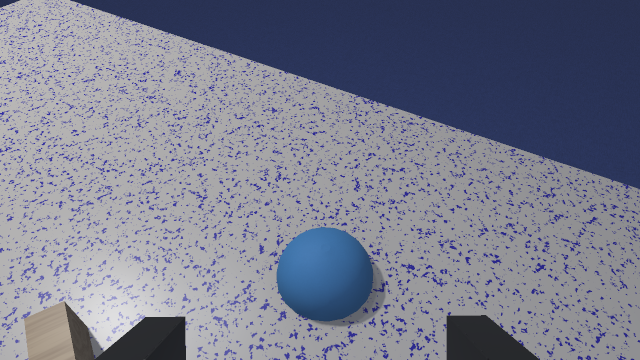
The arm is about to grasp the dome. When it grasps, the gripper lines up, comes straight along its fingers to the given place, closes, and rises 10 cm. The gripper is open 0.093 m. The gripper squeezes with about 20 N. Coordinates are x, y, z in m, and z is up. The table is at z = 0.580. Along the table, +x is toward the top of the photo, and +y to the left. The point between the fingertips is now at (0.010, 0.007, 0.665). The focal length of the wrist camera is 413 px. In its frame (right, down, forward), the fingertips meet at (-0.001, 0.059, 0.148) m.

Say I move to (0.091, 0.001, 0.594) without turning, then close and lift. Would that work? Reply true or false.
true

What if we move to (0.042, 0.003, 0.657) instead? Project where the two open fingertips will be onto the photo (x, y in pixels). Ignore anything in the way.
(216, 279) and (435, 278)
